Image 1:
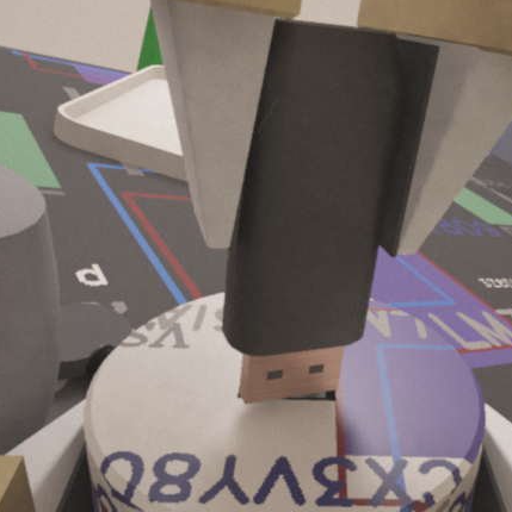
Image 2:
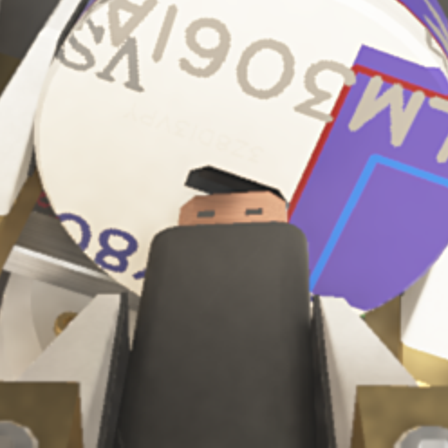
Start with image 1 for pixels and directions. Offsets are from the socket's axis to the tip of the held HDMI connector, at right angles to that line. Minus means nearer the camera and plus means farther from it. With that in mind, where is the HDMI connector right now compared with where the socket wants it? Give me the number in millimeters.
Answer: -1.7 mm
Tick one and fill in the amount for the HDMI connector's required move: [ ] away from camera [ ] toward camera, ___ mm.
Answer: Away from camera, 1.7 mm
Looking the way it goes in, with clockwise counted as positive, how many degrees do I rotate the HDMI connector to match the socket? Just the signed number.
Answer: +23
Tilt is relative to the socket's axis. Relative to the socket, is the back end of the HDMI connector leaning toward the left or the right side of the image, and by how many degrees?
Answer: Toward the right side, 5 degrees
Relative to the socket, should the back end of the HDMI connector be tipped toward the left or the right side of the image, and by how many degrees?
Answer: Toward the left side, 5 degrees
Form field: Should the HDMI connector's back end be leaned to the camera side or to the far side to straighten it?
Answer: The back end should be leaned 2° to the camera side.
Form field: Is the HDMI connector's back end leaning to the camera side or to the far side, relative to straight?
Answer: The back end leans 2° to the far side.
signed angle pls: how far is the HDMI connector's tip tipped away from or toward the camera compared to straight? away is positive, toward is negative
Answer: -2°
